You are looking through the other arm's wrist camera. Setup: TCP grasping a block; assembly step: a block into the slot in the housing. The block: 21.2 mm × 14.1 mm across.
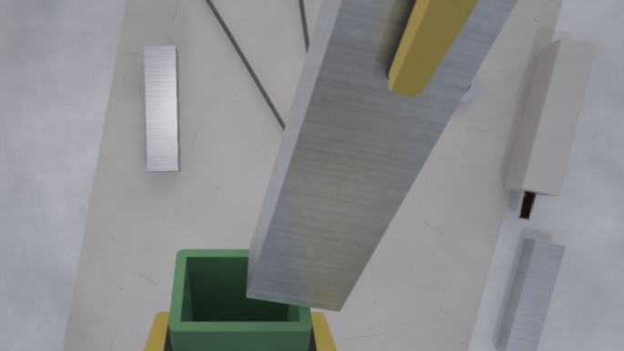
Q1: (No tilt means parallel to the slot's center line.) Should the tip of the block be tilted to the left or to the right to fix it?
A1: The tip should be tilted to the right.
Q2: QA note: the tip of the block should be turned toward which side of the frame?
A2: Right
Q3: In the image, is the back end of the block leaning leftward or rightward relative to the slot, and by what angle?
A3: Rightward, 10°
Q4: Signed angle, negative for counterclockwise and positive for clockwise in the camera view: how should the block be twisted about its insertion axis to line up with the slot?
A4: -3°
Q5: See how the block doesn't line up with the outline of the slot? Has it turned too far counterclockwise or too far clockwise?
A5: clockwise
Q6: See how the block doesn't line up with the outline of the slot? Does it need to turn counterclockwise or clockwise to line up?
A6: counterclockwise
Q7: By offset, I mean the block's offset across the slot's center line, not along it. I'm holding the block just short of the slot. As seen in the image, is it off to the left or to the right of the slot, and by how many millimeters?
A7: To the right, 12 mm
